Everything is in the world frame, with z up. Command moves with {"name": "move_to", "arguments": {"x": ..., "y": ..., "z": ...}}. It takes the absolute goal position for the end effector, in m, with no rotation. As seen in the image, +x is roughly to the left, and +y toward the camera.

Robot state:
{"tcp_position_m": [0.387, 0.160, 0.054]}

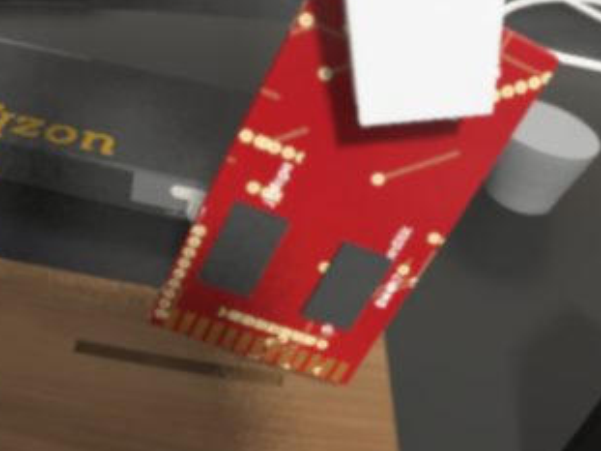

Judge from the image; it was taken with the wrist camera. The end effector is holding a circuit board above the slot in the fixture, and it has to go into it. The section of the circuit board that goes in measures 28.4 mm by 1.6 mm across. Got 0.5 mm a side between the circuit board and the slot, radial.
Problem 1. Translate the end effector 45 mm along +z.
{"name": "move_to", "arguments": {"x": 0.387, "y": 0.160, "z": 0.099}}
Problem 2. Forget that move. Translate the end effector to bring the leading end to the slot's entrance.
{"name": "move_to", "arguments": {"x": 0.396, "y": 0.158, "z": 0.048}}
